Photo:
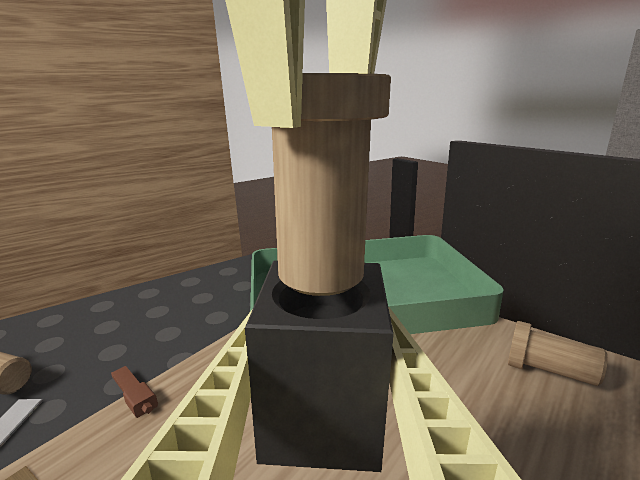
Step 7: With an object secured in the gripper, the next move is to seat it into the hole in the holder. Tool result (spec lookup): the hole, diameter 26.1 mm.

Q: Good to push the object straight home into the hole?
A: Yes. It's lined up and straight, so guide it straight in.
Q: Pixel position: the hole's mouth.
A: [321, 291]
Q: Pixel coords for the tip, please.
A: [321, 277]
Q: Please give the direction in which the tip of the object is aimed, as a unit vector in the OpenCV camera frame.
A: [0.00, 0.93, 0.38]
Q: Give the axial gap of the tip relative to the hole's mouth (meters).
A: 0.0048 m
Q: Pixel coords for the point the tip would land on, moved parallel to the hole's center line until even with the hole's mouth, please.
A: [321, 291]
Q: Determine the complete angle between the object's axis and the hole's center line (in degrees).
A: 0 degrees
